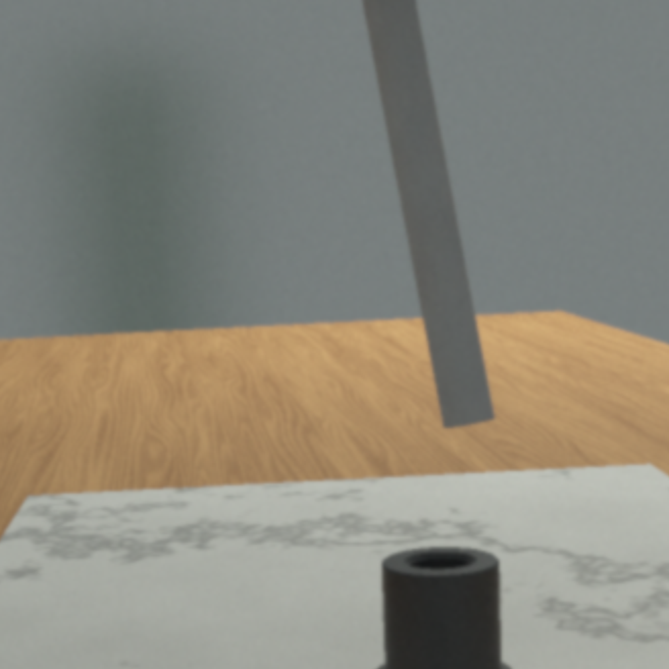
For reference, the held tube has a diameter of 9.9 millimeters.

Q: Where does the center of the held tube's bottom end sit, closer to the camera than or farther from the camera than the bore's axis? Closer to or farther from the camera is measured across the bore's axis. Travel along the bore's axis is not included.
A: Farther
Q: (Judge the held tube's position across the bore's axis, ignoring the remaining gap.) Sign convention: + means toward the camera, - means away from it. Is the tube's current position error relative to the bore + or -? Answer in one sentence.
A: The error is -.
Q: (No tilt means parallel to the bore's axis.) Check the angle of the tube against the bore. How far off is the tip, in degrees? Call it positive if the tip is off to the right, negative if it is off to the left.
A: +9°
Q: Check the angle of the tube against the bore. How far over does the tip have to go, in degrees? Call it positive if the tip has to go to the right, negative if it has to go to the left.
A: -9°
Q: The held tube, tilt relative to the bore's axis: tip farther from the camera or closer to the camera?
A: Closer
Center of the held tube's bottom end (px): [469, 423]
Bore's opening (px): [440, 560]
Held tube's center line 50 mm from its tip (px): [419, 161]
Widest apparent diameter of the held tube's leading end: 52 px
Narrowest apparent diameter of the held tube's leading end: 3 px
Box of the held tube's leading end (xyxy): [443, 418, 495, 428]
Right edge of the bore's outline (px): [471, 559]
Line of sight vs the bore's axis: 76°
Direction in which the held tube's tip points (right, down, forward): [0.19, 0.98, 0.06]
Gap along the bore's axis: 24 mm
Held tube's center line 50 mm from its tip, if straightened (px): [462, 154]
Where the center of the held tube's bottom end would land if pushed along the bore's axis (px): [472, 545]
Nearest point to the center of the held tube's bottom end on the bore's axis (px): [436, 434]
